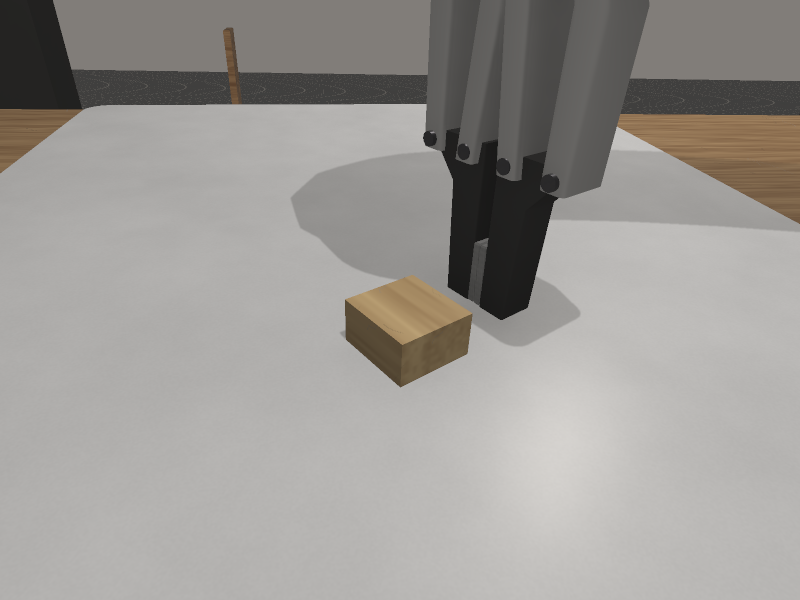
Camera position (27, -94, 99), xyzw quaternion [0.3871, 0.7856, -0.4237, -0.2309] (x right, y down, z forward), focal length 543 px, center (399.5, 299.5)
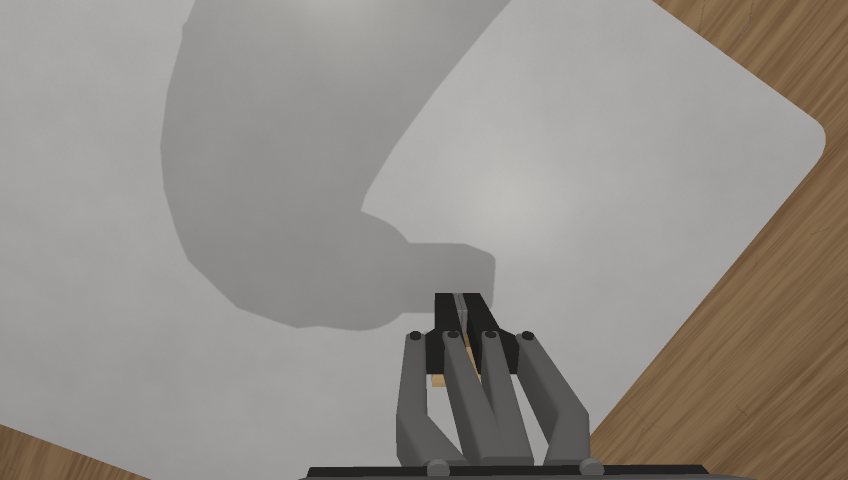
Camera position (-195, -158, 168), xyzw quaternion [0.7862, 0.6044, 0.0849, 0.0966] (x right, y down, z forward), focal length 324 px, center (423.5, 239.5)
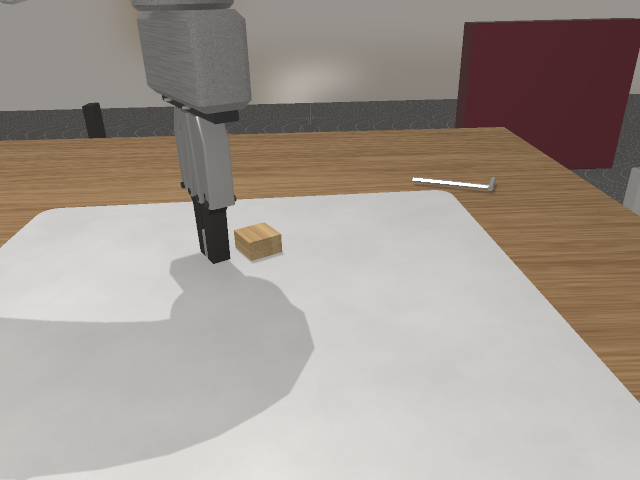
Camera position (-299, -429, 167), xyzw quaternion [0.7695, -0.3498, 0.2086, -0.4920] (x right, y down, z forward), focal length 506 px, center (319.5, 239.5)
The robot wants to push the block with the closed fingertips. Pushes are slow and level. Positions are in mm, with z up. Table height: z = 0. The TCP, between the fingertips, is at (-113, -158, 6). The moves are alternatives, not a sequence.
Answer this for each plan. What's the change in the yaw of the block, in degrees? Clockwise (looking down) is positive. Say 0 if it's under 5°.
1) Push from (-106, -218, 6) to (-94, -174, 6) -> 27
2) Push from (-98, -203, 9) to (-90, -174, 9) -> 11
